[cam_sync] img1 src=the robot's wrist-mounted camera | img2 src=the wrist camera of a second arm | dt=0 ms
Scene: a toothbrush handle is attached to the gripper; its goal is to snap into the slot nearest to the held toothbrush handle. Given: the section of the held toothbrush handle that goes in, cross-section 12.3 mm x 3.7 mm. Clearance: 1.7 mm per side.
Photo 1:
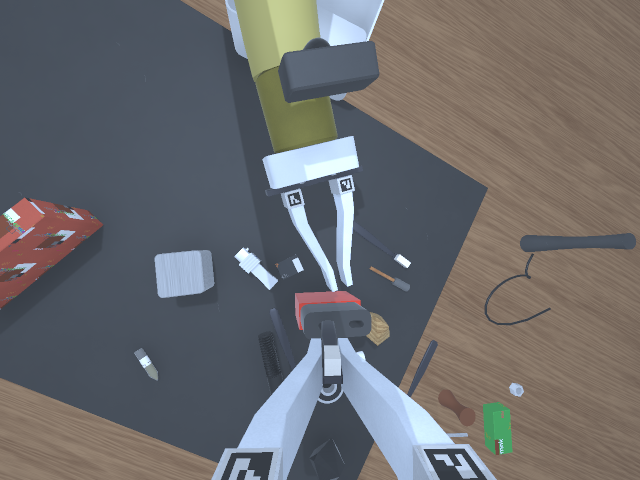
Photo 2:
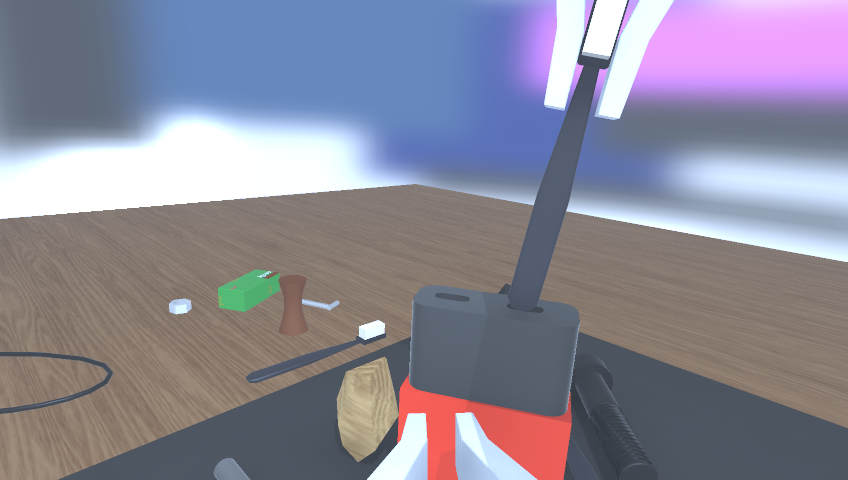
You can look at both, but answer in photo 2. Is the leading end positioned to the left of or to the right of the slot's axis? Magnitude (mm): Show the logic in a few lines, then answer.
Leading end at (519, 309), slot at (525, 307)
Gap along the axis ≈ 0.7 mm
Pushed straight in, it lands at (519, 310)
Its miss has a component of 4.9 px to the left
Scale that way ≈ 2.46 px/mm
Offset = 4.9 / 2.46 = 2.0 mm
So: Left, 2.0 mm
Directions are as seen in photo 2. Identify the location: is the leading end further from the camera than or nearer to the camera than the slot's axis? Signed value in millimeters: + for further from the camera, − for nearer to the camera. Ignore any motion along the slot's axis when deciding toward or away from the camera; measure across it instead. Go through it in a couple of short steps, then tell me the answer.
Photo 2: leading end at (519, 309), slot at (525, 307)
Photo 1: leading end at (327, 321), slot at (325, 326)
Let g be the gap along the axis, d the offset away from photo 2's camera, and s the offset to the right in photo 2
s ≈ -2.0 mm
In photo 2 it looks -0.9 mm out along the axis: 0.93 g + 0.36 d = -0.9
In photo 1 it looks -2.3 mm out along the axis: 0.32 g + 0.83 d - 0.46 s = -2.3
Solving: g = 0.6 mm, d = -4.1 mm
So: -4.1
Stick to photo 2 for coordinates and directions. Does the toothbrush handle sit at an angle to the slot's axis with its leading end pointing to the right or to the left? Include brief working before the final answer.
Leading end at (519, 309)
50 mm back along its center line: (554, 192)
If it were straight, that would be at (533, 188)
The difference has a component of 21.7 px to the right
At about 2.68 px/mm, that's 21.7 / 2.68 = 8.1 mm
Its rear end leans asin(8.1 / 50) = 9° that way, so its leading end points to the left
So: Left
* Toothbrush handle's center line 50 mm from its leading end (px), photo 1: (329, 338)
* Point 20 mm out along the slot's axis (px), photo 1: (329, 332)
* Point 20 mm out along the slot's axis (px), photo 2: (530, 262)
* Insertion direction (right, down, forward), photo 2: [-0.05, 0.97, 0.25]
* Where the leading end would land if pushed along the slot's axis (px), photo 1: (327, 321)
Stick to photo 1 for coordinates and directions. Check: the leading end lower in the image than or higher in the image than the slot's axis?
Higher
